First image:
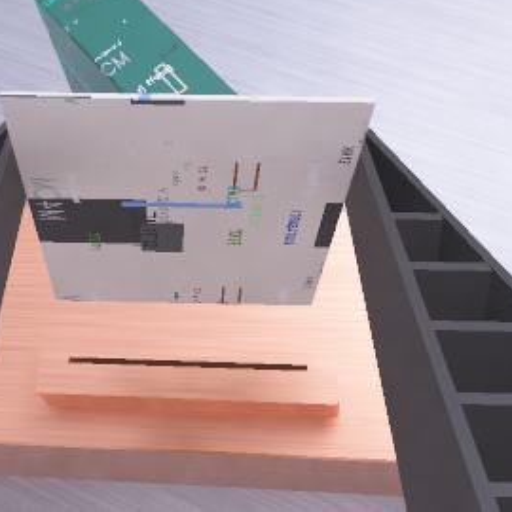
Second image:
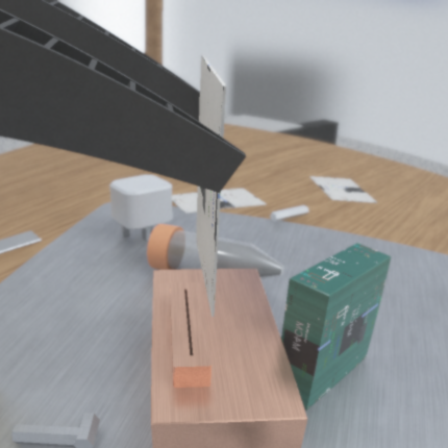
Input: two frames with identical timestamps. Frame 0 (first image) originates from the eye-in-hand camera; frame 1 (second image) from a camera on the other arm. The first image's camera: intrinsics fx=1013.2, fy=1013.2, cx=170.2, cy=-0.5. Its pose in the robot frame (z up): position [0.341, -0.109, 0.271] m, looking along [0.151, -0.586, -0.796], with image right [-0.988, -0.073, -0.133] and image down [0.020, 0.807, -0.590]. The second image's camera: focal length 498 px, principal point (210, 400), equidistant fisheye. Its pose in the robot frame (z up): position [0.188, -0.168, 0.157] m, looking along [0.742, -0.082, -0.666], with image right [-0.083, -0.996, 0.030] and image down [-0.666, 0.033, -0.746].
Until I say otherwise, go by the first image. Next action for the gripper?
Swing the gripped plastic card's top 7° left and 3° farther from the camera, pivoting on its tip. Roll it 3° clockwise, as seen from its top. Shift the gripped plastic card 4.3 mm left and 5.1 mm closer to the camera. Then push it straight in.

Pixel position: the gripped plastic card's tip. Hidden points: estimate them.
(183, 301)

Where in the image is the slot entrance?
(185, 363)

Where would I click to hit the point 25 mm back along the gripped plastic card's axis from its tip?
(184, 257)

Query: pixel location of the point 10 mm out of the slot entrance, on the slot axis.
(180, 349)

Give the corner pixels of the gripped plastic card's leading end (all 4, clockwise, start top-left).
(63, 297), (304, 301), (304, 305), (62, 301)

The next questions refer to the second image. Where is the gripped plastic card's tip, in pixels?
(204, 275)

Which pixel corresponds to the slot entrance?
(188, 319)

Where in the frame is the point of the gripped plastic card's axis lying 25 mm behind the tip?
(206, 223)

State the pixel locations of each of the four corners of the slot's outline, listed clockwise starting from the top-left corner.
(184, 290), (187, 290), (193, 354), (189, 354)

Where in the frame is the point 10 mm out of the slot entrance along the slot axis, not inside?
(188, 299)

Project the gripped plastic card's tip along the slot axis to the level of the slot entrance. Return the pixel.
(203, 321)

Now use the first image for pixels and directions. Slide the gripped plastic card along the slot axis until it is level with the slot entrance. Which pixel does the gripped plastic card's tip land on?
(195, 335)

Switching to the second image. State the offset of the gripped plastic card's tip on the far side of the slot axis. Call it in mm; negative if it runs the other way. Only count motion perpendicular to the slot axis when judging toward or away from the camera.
-1.4

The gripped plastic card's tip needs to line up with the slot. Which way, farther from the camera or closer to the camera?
farther
